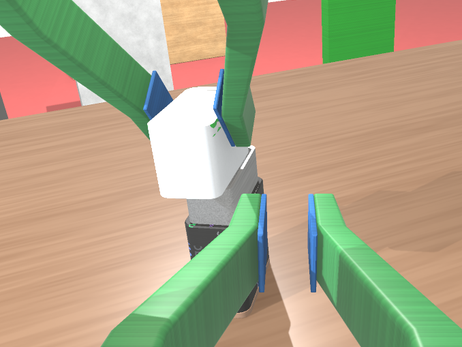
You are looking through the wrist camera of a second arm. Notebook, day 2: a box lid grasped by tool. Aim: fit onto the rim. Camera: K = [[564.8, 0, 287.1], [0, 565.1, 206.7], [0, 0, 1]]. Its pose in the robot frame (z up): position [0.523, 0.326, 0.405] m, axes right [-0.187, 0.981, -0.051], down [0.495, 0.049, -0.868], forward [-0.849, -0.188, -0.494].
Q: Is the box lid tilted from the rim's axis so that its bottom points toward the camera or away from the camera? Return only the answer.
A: toward
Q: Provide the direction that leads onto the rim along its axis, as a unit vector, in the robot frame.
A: [0.00, 0.00, -1.00]
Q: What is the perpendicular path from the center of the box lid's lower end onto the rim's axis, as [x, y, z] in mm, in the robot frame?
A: [-21.8, -0.9, 0.0]
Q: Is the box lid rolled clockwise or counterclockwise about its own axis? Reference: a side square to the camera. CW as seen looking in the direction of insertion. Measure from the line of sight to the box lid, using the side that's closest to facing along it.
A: clockwise
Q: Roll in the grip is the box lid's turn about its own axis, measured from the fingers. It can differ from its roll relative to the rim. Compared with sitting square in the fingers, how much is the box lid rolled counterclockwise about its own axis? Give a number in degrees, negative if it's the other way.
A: 0
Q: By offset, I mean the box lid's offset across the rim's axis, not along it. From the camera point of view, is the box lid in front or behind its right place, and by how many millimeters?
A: In front, 20.7 mm
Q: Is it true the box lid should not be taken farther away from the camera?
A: No
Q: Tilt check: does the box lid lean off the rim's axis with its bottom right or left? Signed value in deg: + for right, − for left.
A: 0
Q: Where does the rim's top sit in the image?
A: [221, 165]
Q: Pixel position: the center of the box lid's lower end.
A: [207, 171]
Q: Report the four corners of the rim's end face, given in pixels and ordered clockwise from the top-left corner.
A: [214, 144], [256, 145], [230, 190], [182, 187]
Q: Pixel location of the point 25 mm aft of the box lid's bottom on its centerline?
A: [199, 116]
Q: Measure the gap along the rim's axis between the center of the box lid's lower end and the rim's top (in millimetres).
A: 7.3 mm
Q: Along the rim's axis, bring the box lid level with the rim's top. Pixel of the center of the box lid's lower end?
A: [209, 186]
